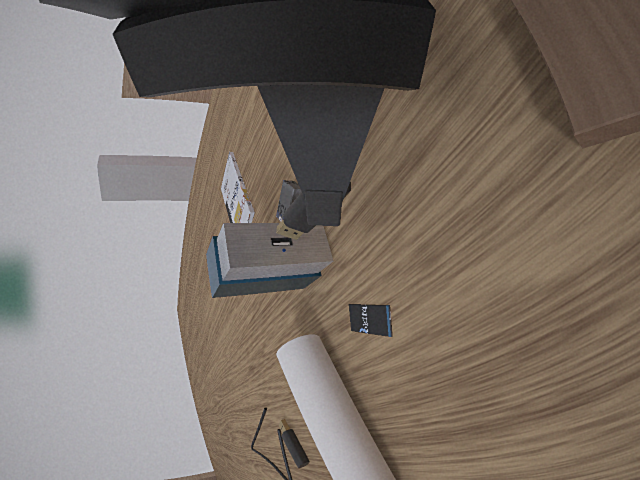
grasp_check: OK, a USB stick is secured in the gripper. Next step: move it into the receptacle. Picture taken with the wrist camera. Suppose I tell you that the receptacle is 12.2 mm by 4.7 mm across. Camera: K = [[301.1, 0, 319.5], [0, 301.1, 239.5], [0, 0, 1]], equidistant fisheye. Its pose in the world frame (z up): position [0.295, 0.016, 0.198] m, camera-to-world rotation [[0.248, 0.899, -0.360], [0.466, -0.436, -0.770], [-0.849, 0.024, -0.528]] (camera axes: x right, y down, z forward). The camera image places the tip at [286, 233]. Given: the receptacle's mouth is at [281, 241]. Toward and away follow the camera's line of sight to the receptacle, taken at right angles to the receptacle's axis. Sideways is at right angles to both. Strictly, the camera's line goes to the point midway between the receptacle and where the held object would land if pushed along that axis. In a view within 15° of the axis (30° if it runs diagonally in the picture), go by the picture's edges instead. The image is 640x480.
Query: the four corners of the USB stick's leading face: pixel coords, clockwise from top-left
[276, 226], [297, 233], [296, 240], [275, 233]
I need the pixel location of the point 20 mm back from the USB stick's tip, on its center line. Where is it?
[304, 214]
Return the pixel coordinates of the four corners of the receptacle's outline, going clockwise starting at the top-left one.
[270, 238], [291, 237], [292, 245], [272, 246]
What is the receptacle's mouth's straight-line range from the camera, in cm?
16.4 cm
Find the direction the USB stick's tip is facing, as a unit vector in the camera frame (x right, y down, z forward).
[-0.50, 0.44, 0.75]
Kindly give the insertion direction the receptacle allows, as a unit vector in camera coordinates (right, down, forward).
[-0.47, 0.44, 0.77]
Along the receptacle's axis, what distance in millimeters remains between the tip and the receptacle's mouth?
8 mm
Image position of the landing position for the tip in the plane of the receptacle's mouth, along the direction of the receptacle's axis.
[281, 239]
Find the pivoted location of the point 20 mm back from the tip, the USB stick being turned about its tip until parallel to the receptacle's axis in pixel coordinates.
[302, 214]
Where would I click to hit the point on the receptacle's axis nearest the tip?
[287, 235]
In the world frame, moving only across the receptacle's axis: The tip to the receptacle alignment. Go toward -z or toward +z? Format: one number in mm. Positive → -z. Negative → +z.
0
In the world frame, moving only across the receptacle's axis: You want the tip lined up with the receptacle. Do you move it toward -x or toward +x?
+x
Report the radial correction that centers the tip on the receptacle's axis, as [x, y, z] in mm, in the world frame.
[1.1, 0.0, -0.2]
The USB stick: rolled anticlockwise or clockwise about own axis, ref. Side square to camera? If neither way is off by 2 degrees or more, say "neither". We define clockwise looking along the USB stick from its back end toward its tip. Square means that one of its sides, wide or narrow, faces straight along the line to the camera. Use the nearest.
anticlockwise
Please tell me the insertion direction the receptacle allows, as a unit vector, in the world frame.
[0.00, -1.00, 0.00]
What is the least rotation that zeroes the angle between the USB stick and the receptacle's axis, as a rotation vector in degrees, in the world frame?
[3, 0, 0]
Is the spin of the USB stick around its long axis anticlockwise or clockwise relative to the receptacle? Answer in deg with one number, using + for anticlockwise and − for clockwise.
-20
